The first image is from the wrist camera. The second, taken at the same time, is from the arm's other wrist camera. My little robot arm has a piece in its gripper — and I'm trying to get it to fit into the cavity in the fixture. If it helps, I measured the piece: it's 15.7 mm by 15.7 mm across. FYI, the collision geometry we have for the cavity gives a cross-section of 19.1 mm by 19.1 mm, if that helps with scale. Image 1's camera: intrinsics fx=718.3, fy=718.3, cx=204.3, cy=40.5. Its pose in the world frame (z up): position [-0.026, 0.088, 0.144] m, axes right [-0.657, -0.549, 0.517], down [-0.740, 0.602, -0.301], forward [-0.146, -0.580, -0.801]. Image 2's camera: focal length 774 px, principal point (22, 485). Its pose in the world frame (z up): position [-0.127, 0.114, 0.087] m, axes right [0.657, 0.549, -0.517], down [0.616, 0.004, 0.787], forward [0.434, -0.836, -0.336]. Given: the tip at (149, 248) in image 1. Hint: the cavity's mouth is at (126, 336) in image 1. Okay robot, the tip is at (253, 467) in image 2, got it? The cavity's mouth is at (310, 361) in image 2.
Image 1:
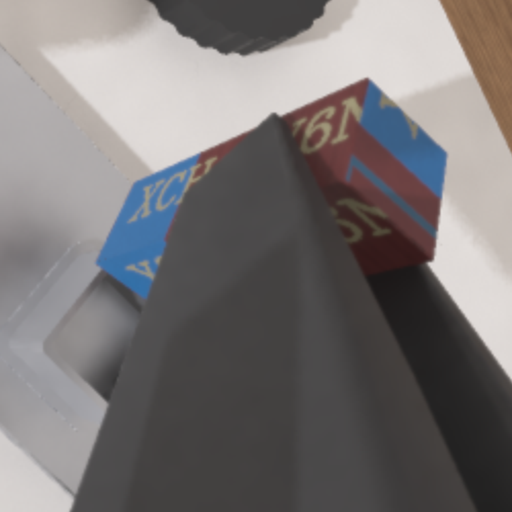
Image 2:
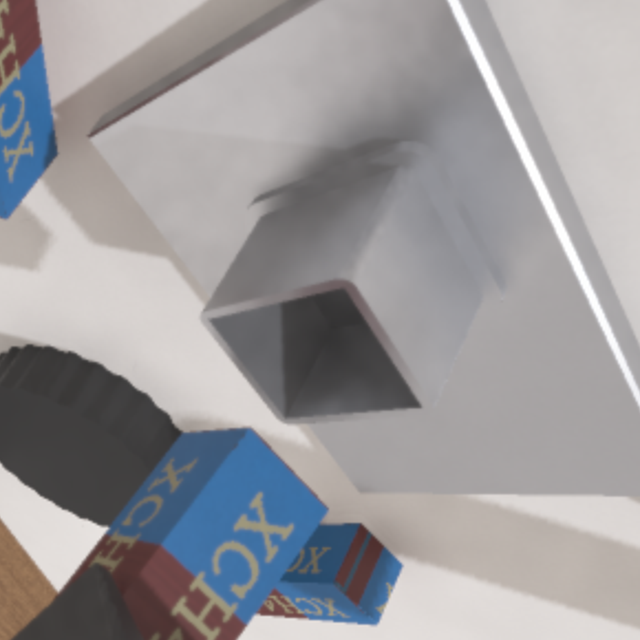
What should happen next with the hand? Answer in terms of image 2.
Swing the piece's back end 8° right and 7° closer to the camera, pivoting on its tip. Twist it 11° clockwise, as seen from its back end. Shift the piece 13.8 mm closer to the camera. Then guide it straight in.
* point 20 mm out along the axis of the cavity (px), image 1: (185, 340)
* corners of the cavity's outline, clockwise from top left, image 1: (123, 253), (195, 327), (130, 425), (49, 346)
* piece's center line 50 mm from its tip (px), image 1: (390, 168)
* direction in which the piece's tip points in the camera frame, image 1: [-0.62, 0.38, 0.68]
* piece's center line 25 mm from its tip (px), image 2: (142, 616)
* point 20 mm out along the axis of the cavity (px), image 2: (241, 492)
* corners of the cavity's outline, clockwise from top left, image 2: (207, 319), (344, 287), (422, 407), (285, 418)
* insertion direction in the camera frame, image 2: [0.52, -0.79, 0.34]
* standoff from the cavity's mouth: 8.8 mm
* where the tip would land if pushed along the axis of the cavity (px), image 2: (280, 417)
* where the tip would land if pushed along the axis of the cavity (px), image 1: (127, 251)
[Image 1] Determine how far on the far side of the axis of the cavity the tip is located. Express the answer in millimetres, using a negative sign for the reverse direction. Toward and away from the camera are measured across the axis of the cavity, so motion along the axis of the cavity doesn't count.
0.2
